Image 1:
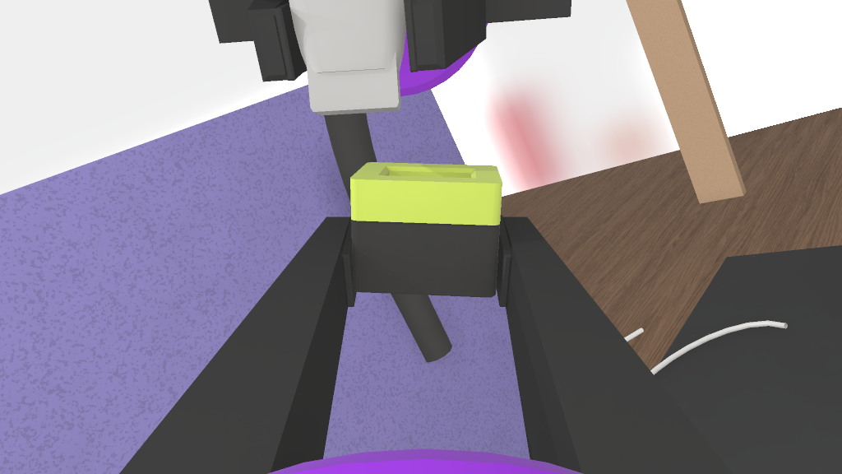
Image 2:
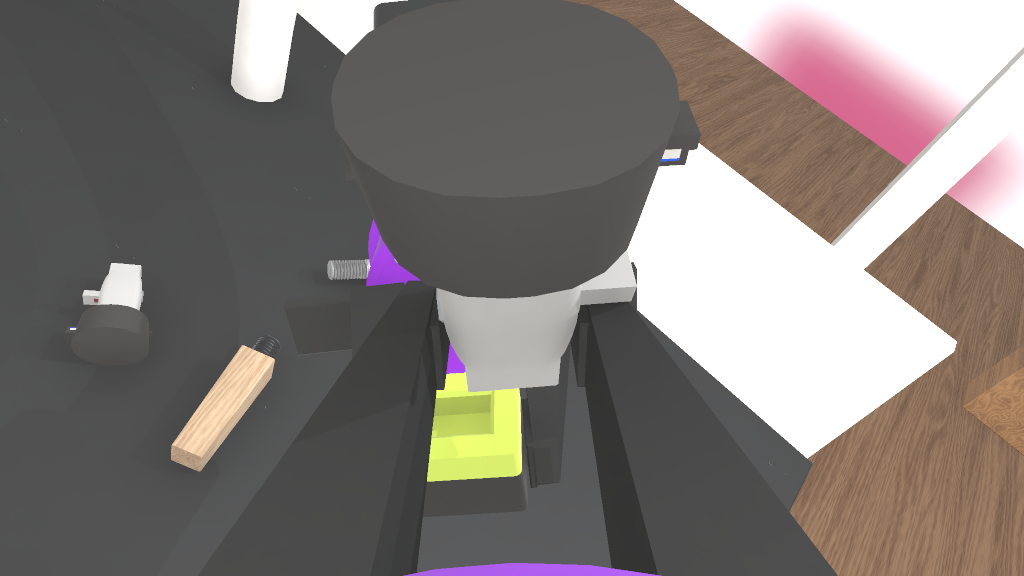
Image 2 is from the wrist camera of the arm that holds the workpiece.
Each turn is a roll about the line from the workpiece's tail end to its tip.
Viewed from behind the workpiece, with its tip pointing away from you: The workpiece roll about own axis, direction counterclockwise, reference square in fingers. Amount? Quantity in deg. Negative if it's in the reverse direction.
3.9
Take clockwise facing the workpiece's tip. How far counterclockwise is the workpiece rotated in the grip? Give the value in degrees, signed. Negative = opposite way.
-3.9
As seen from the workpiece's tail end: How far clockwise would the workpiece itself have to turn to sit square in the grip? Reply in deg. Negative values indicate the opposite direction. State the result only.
3.9
